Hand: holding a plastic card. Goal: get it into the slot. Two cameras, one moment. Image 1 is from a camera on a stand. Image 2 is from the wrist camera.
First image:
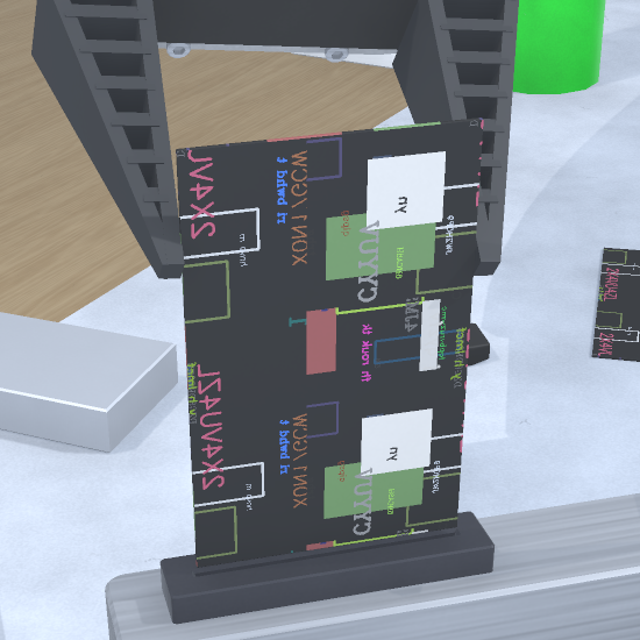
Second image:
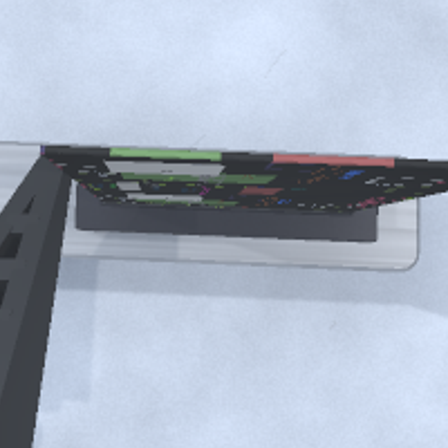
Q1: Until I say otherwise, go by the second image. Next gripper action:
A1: It's lined up and straight, so guide it straight in.

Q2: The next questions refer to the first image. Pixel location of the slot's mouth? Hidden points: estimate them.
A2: [327, 552]

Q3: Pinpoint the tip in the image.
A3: [328, 546]

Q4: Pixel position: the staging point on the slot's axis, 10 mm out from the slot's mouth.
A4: [328, 510]

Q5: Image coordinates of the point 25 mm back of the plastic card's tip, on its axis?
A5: [329, 440]

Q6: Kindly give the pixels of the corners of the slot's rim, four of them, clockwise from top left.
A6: [199, 570], [450, 530], [452, 534], [200, 574]

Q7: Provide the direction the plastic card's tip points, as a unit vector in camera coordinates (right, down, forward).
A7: [0.03, 0.86, 0.51]

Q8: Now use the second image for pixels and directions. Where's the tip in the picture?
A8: [225, 205]

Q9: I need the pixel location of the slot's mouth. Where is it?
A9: [225, 205]

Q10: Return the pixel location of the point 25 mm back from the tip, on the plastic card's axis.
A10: [236, 197]

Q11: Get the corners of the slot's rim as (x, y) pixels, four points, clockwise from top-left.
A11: [107, 197], [346, 207], [345, 213], [107, 203]

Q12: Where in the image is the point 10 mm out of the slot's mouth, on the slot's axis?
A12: [229, 202]

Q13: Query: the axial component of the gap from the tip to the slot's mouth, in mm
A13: 1

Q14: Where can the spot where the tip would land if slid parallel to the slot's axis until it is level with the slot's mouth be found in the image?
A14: [225, 205]

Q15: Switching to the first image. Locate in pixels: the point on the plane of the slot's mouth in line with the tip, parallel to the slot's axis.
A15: [328, 551]

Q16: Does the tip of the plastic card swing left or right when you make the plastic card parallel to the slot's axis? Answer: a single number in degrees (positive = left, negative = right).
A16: 0
